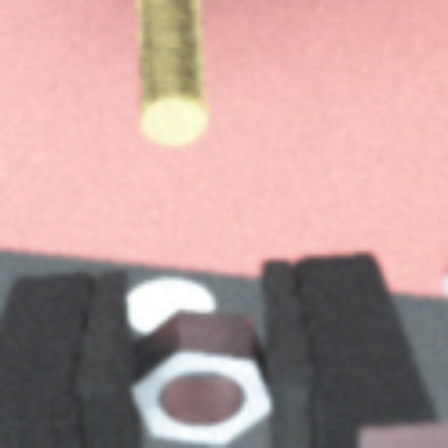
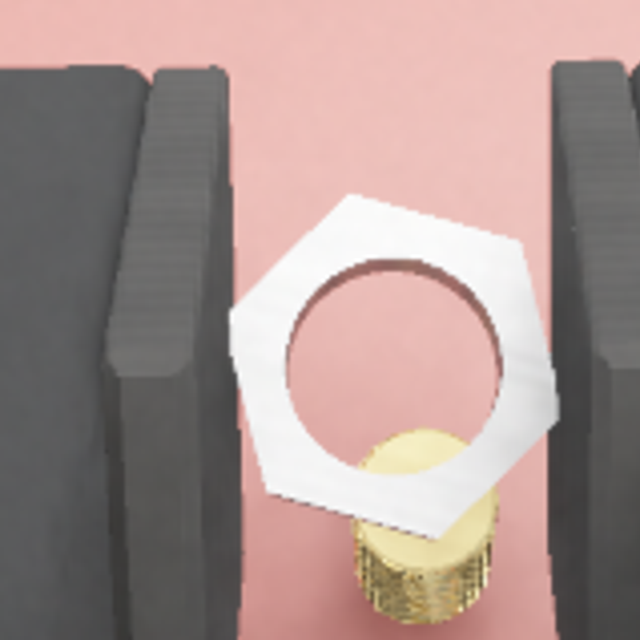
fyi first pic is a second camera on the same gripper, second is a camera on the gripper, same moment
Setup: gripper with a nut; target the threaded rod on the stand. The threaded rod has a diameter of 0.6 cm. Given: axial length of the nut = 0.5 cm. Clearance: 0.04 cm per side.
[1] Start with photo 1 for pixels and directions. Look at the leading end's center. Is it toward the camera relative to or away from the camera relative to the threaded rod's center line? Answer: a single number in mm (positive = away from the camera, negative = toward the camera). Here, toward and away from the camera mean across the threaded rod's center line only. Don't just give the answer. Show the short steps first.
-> Leading end at (200, 350), threaded rod at (173, 122)
Gap along the axis ≈ 24.5 mm
Pushed straight on, it lands at (188, 120)
Its miss has a component of 1.4 px toward the camera
Scale that way ≈ 8.07 px/mm
Offset = 1.4 / 8.07 = 0.2 mm
Answer: -0.2
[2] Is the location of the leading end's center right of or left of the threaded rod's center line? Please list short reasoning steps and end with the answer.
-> Leading end at (200, 350), threaded rod at (173, 122)
Gap along the axis ≈ 24.5 mm
Pushed straight on, it lands at (188, 120)
Its miss has a component of 14.6 px right
Scale that way ≈ 11.47 px/mm
Offset = 14.6 / 11.47 = 1.3 mm
Answer: right
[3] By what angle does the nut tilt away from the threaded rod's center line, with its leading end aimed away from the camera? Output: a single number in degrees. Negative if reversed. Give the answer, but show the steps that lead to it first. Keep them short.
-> If it were straight, the nut would be seen about 55° from end-on
It's seen about 47° from end-on
Its back end leans 55 - 47 = 8° toward the camera, so its leading end points away from the camera
Answer: 8
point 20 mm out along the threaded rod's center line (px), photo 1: (182, 306)
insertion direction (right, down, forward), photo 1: [-0.04, -0.85, 0.53]
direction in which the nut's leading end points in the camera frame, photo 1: [-0.02, -0.77, 0.64]
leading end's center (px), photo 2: (392, 376)
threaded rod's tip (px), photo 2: (425, 499)
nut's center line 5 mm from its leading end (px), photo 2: (393, 366)
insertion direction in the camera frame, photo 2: [0.01, 0.18, 0.98]
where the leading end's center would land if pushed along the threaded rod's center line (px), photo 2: (392, 503)
